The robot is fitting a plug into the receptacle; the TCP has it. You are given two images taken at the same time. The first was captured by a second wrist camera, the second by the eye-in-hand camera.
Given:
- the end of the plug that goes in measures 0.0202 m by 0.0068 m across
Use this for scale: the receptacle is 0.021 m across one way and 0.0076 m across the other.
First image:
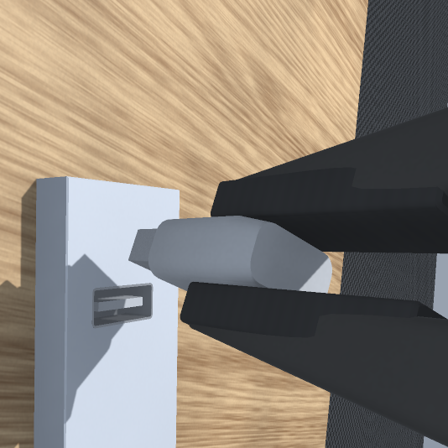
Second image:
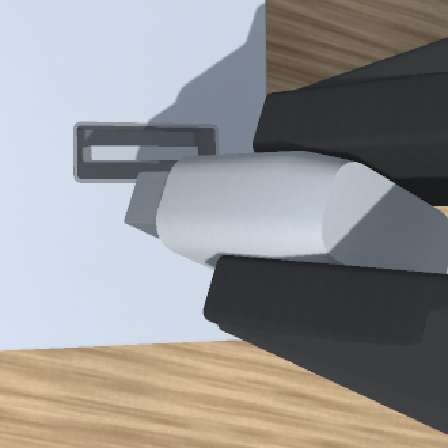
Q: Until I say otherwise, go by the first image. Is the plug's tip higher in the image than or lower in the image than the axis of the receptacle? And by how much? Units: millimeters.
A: 10 mm higher
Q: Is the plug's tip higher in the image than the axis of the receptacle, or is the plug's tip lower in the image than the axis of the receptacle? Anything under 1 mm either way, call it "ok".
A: Higher
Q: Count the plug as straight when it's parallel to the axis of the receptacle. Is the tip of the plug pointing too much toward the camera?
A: No
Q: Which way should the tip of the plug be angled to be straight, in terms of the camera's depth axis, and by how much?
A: Toward the camera, 17°
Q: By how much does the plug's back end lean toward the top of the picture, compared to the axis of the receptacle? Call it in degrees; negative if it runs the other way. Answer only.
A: -1
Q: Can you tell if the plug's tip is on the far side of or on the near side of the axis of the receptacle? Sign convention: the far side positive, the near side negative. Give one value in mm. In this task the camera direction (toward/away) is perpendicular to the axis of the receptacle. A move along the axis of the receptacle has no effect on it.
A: -2
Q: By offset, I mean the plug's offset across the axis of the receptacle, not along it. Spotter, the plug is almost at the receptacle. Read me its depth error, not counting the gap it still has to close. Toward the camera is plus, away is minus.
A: +2 mm
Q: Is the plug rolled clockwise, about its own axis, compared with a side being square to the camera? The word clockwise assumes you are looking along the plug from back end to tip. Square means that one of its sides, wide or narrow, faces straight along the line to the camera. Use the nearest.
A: Yes
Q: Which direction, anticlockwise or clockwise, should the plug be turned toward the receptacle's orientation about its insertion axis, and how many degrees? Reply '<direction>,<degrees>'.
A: anticlockwise,21
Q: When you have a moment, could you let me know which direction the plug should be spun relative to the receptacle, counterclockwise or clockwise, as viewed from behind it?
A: Counterclockwise
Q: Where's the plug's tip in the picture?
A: [168, 262]
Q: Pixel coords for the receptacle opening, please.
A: [124, 304]
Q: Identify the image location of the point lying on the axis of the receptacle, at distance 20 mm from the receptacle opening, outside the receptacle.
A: [201, 313]
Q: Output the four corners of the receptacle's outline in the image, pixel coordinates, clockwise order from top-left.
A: [94, 290], [151, 284], [151, 316], [93, 326]
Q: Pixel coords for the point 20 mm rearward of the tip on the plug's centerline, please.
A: [239, 265]
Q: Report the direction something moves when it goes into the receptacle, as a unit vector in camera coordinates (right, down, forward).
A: [-0.75, -0.02, 0.66]
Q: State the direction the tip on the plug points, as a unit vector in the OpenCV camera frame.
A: [-0.52, 0.00, 0.85]
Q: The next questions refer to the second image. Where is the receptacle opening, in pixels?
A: [147, 152]
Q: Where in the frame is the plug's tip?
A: [188, 224]
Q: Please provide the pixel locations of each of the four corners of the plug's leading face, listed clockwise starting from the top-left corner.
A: [138, 171], [249, 227], [235, 274], [122, 222]
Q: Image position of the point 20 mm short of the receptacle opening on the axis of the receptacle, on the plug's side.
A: [203, 143]
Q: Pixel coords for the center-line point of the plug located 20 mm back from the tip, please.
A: [303, 230]
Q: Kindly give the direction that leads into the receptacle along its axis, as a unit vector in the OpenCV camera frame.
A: [-0.25, 0.01, 0.97]
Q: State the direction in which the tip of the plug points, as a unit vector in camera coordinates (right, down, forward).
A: [-0.52, 0.00, 0.85]
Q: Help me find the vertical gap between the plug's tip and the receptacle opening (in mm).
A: 13
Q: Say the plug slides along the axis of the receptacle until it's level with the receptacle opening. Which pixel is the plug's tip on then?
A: [155, 223]
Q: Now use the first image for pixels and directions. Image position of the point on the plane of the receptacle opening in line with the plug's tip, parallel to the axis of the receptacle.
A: [122, 259]
